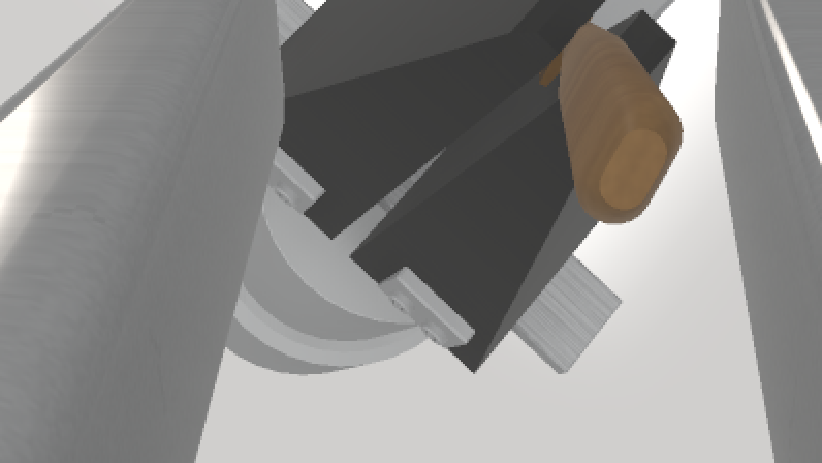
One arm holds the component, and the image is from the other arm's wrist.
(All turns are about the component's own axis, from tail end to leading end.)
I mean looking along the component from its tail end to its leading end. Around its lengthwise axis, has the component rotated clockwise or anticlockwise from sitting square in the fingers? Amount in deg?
Clockwise, 14 degrees
